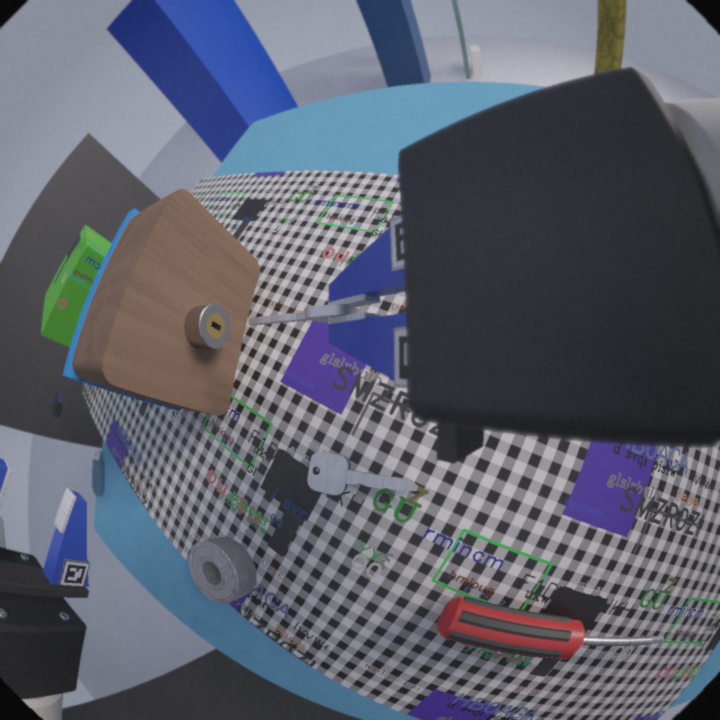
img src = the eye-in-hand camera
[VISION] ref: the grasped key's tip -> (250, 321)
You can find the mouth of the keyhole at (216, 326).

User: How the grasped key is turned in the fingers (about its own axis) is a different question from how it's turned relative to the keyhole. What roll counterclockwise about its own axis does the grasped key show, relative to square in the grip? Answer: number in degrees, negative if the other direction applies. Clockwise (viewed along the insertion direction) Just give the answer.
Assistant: 0
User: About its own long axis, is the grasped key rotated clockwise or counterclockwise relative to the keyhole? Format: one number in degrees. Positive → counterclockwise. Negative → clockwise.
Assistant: 19
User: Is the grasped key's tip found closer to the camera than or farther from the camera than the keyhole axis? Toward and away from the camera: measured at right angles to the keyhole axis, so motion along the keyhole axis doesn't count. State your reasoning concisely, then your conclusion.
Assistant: Tip at (250, 321), keyhole at (216, 326)
Gap along the axis ≈ 23.1 mm
Pushed straight in, it lands at (214, 324)
Its miss has a component of 1.5 px closer to the camera
Scale that way ≈ 1.42 px/mm
Offset = 1.5 / 1.42 = 1.1 mm
So: Closer
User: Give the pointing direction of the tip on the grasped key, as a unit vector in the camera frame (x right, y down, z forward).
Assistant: [-0.95, 0.03, 0.32]
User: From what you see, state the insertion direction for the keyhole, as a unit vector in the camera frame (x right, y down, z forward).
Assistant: [-0.95, 0.01, 0.33]
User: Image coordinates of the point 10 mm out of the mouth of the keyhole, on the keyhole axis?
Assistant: (230, 324)
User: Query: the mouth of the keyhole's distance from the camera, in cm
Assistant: 15.2 cm
